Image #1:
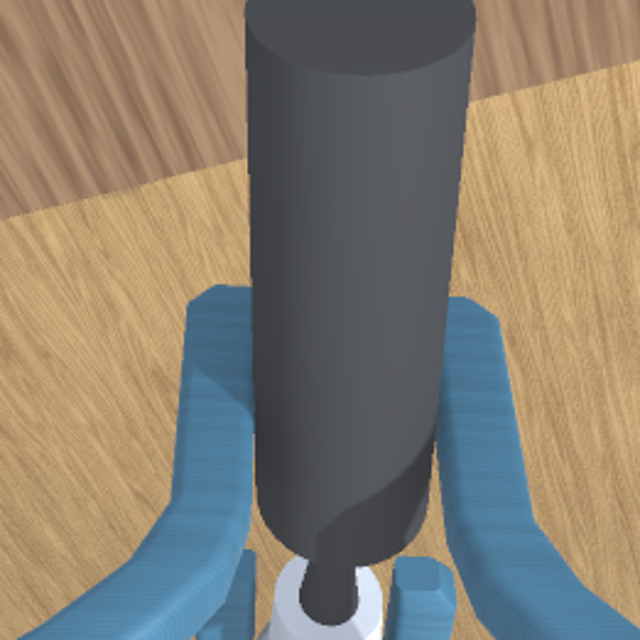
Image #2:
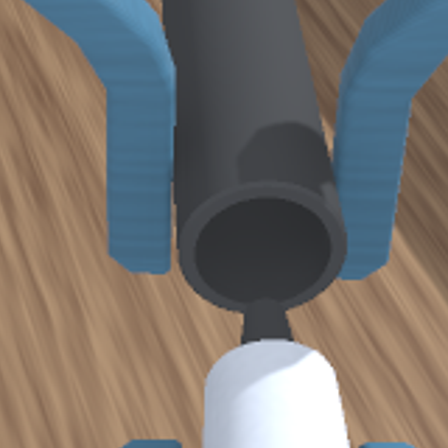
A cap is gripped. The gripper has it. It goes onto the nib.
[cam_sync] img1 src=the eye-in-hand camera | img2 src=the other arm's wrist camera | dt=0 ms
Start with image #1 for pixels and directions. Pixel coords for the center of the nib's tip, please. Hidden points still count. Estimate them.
(333, 545)
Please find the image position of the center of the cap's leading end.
(341, 493)
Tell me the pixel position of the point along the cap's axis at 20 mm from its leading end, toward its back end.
(348, 295)
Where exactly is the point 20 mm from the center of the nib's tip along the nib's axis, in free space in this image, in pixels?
(350, 370)
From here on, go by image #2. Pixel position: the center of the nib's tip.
(264, 313)
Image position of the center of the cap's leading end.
(262, 252)
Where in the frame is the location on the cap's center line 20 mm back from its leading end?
(241, 103)
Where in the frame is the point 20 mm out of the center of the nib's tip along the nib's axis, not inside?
(251, 143)
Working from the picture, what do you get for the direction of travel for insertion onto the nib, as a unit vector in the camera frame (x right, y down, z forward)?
[-0.01, 0.59, -0.81]
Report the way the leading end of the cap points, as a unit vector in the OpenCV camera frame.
[0.03, 0.57, -0.82]
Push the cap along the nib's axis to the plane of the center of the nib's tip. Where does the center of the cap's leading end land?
(267, 314)
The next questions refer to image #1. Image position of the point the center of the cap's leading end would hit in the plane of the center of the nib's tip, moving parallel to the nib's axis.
(336, 545)
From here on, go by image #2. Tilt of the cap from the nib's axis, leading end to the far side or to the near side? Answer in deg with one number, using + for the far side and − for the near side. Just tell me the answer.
-1
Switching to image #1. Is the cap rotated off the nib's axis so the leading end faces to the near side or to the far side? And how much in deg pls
near side, 1 degree
